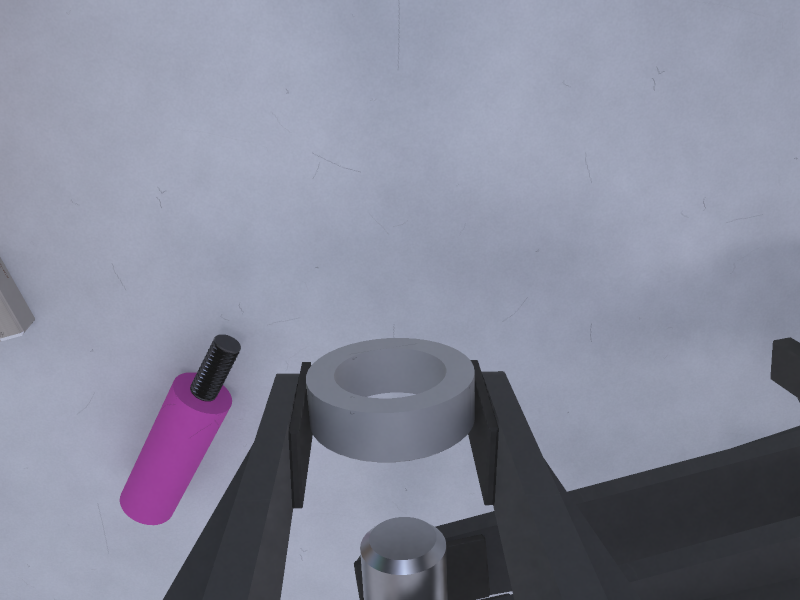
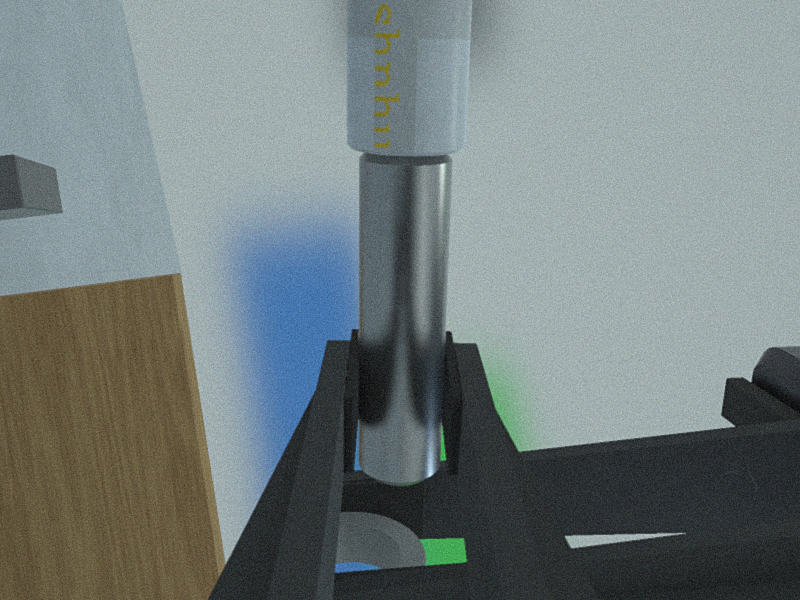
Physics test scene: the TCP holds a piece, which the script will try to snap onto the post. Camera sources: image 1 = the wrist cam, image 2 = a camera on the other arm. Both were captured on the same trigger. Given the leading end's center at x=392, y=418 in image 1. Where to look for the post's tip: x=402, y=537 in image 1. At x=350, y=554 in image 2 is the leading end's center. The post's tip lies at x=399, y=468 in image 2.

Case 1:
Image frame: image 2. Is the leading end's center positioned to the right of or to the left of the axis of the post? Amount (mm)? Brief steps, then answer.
Leading end at x=350, y=554, post at x=399, y=468
Gap along the axis ≈ 18.1 mm
Pushed straight on, it lands at x=350, y=469
Its miss has a component of 48.9 px to the left
Scale that way ≈ 5.58 px/mm
Offset = 48.9 / 5.58 = 8.8 mm
=> Left, 8.8 mm
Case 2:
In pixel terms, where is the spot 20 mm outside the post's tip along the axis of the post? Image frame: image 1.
x=397, y=434
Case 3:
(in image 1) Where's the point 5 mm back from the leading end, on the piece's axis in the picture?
x=391, y=392
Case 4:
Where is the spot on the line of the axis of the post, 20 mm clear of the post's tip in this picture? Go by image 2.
x=397, y=561
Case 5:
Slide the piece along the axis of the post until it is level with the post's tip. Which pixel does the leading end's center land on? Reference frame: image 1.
x=397, y=506
